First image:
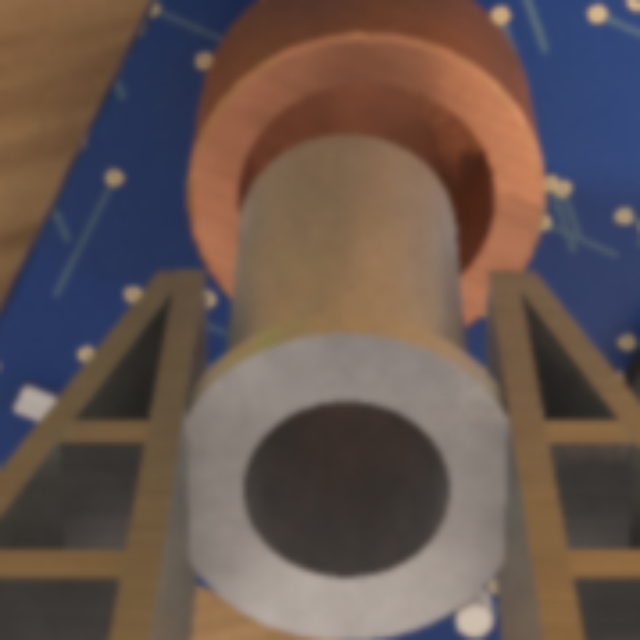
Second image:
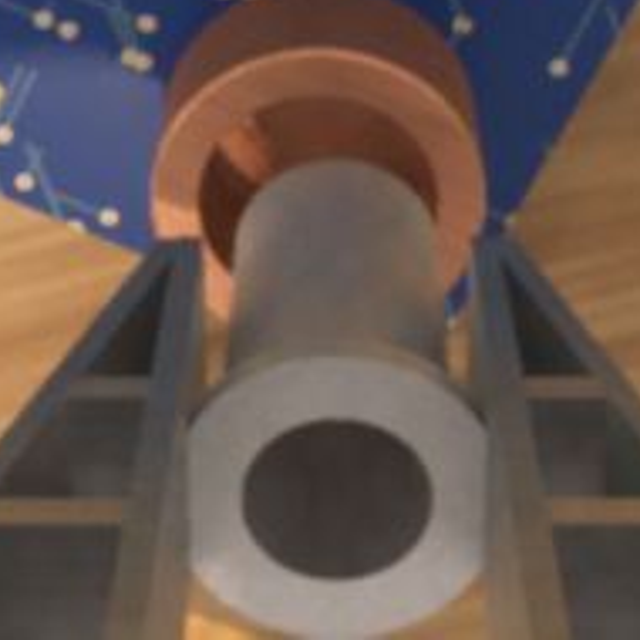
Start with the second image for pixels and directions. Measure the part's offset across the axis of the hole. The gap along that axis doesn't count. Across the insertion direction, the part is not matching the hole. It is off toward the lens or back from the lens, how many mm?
Back from the lens, 1 mm.
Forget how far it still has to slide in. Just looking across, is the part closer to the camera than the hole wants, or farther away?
farther away
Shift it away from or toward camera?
Toward
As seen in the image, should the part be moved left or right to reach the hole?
Left
